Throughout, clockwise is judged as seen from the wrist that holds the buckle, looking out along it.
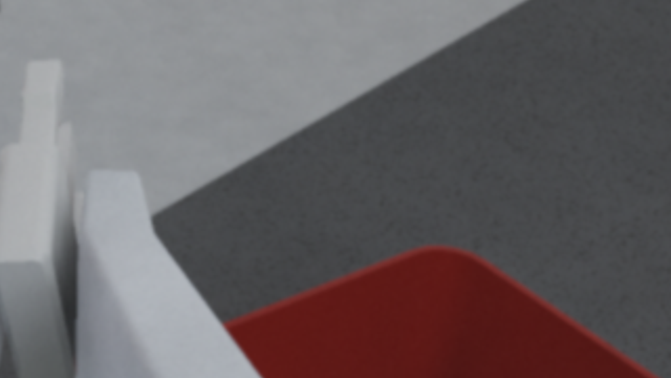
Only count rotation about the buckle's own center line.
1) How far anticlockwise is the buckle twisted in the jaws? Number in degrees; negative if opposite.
7.1
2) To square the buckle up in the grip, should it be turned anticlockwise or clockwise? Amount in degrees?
7.1° clockwise
